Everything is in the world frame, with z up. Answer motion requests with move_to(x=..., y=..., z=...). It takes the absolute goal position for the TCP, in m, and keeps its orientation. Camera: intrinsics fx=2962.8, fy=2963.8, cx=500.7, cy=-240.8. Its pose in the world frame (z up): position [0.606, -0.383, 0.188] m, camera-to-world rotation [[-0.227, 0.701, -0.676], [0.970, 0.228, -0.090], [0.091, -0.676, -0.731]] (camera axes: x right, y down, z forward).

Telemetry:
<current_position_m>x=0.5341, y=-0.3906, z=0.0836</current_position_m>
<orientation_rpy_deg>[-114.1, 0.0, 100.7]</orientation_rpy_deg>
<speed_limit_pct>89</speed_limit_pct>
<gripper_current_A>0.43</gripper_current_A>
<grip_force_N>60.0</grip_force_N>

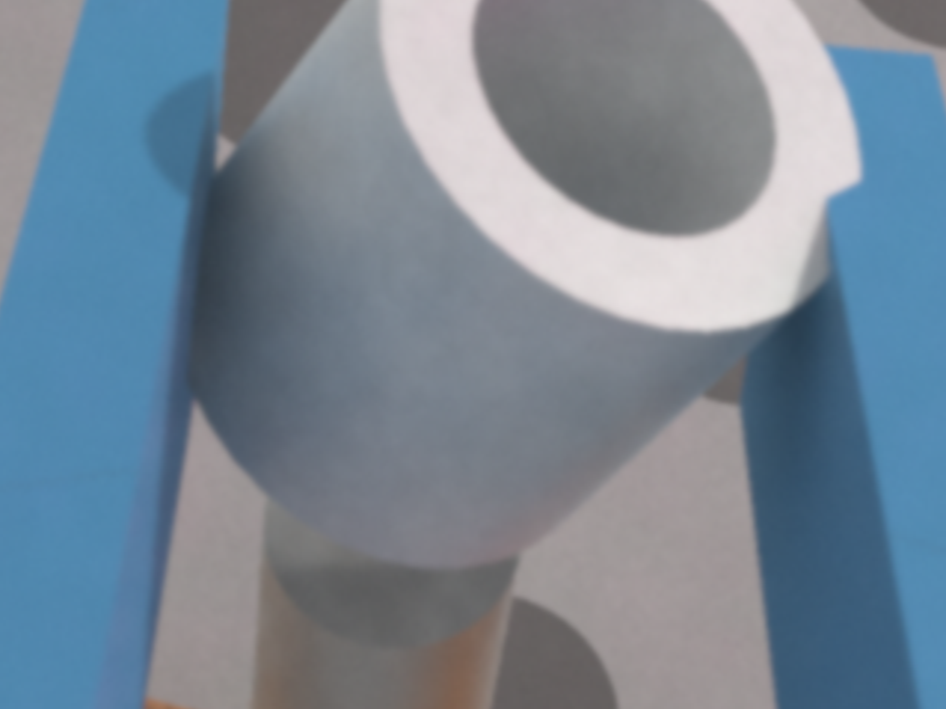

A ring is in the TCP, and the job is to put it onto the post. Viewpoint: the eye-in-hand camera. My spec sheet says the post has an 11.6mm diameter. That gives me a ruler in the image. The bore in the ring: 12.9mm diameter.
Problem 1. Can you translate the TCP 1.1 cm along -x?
move_to(x=0.5231, y=-0.3906, z=0.0836)

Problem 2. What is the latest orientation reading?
[-114.1, 0.0, 100.7]
